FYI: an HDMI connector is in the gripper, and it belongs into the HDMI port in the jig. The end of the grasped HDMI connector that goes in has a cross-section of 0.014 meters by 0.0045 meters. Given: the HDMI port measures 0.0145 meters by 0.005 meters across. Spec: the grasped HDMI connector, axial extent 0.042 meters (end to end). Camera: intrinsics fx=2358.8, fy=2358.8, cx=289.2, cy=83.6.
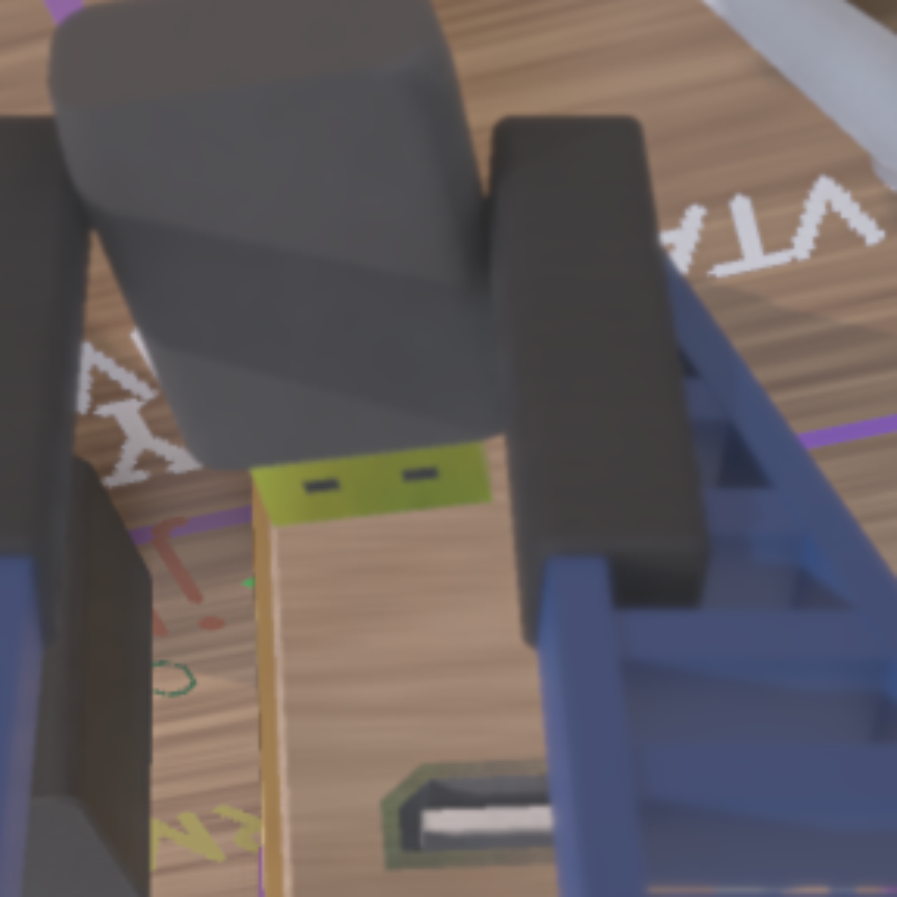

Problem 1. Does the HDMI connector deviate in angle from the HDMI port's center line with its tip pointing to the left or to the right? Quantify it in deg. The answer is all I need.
right, 12°
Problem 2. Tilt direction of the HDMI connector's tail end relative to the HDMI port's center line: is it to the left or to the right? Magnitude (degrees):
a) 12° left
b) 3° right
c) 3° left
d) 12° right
a
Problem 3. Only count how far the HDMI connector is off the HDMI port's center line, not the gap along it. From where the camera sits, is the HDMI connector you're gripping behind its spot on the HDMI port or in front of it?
Behind
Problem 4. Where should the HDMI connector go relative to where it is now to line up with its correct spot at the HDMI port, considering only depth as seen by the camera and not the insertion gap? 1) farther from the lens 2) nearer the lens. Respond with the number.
2
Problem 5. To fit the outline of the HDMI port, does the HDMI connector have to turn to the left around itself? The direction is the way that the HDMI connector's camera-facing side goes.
no
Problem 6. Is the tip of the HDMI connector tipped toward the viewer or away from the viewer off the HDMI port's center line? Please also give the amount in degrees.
away, 2°
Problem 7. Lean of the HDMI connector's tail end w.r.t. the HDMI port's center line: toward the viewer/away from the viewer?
toward
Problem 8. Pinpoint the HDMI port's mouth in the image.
(510, 812)
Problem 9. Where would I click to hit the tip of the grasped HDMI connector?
(382, 486)
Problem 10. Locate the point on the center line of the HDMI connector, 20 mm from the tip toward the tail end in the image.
(320, 297)
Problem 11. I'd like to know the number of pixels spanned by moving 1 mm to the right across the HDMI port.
15.5
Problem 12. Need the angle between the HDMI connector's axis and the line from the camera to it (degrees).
34°
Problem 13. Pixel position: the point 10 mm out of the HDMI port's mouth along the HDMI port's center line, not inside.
(521, 736)
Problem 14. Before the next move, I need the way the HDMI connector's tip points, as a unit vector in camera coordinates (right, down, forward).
[0.20, 0.67, 0.72]
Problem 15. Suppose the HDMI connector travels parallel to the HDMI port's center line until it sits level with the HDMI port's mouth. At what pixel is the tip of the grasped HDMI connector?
(373, 633)
